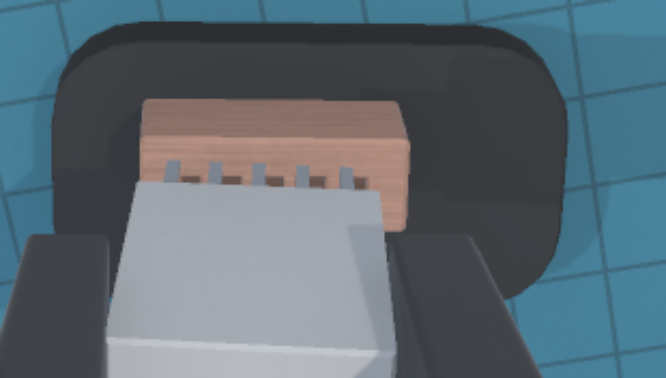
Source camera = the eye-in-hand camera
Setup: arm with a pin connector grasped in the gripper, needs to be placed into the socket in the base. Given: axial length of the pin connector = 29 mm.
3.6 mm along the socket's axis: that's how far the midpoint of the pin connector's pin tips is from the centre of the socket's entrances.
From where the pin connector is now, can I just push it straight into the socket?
No. Tilt the pin connector's back end 3 degrees right, pivoting on its tip. Move the pin connector 1 mm right and 3 mm to the far side. Then push it straight in.
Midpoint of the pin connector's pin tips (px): (259, 169)
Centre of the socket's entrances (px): (273, 186)
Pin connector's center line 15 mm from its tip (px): (254, 264)
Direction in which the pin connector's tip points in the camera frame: [0.09, -0.27, 0.96]
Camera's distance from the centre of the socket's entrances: 13.4 cm
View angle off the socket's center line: 28 degrees
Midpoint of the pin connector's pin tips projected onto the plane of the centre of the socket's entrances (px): (257, 149)
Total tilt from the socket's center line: 3 degrees
